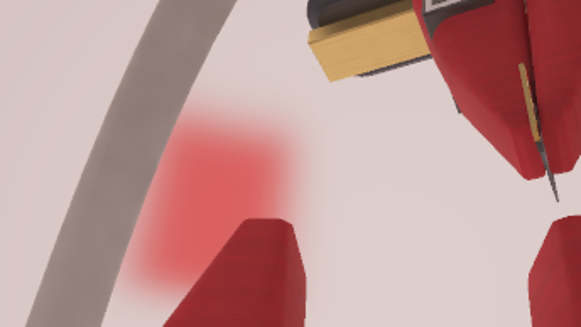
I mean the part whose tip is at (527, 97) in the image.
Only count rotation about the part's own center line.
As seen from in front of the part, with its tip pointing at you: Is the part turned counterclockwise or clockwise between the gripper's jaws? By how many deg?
3° counterclockwise
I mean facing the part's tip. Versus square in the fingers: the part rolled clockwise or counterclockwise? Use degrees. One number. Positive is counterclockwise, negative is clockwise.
3
